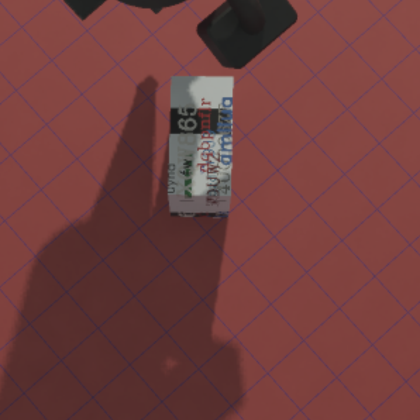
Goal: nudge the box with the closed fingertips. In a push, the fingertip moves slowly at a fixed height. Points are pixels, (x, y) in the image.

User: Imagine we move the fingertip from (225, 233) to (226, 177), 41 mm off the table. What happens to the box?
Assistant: It slides, and turns counterclockwise by about 20° (seen from above).
